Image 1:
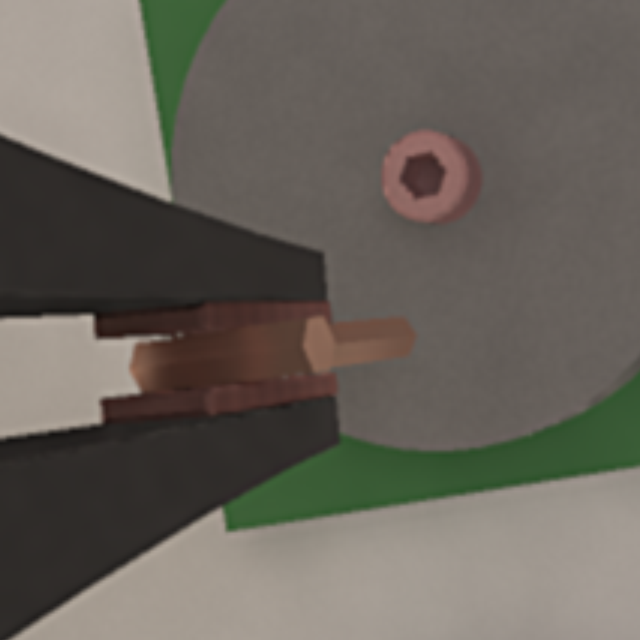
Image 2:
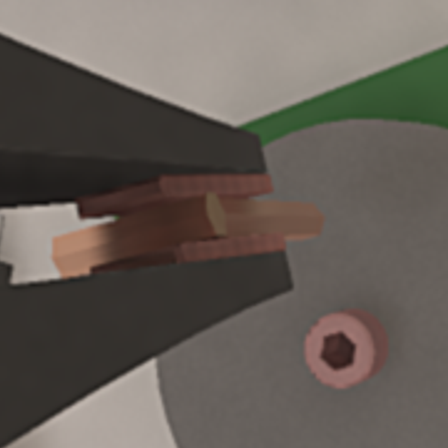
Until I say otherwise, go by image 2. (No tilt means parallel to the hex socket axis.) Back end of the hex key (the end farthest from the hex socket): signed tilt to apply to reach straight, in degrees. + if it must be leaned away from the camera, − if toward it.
8°
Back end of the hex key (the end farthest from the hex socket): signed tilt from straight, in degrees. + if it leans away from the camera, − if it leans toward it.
-8°
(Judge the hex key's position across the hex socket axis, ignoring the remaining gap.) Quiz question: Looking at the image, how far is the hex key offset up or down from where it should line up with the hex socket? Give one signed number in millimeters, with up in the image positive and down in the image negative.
+15 mm
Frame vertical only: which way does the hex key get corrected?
Toward the bottom
